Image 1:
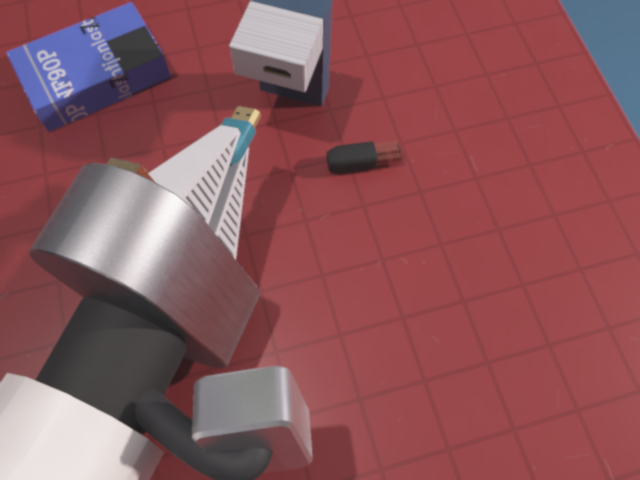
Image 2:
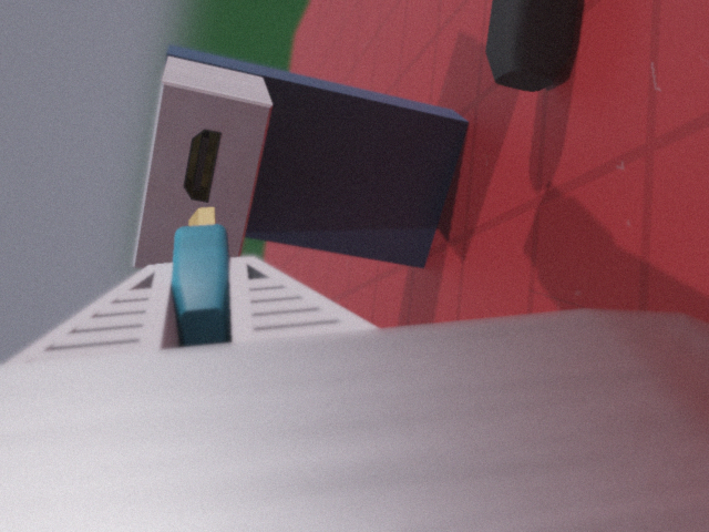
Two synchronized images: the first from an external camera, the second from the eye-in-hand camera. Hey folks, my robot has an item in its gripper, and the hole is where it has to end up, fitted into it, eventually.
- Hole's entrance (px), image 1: (277, 71)
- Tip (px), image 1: (248, 110)
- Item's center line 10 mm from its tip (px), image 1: (239, 126)
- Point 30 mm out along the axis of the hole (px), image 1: (257, 117)
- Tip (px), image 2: (205, 244)
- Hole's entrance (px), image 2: (201, 165)
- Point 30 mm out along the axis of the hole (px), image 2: (200, 215)
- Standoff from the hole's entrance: 2.59 cm
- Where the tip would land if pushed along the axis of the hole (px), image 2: (205, 197)
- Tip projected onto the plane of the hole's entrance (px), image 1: (265, 70)
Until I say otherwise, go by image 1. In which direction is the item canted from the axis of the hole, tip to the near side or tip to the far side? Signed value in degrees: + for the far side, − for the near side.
-2.2
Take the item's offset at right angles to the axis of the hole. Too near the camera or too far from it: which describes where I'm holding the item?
Too far from it.
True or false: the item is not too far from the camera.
False
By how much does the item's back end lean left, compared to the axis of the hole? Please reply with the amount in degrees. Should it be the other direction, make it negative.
4.1
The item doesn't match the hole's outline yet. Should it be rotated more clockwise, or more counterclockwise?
It should be rotated more clockwise.
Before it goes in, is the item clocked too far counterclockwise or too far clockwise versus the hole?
counterclockwise
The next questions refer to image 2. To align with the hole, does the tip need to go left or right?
Left
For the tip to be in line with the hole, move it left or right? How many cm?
Left, 0.08 cm
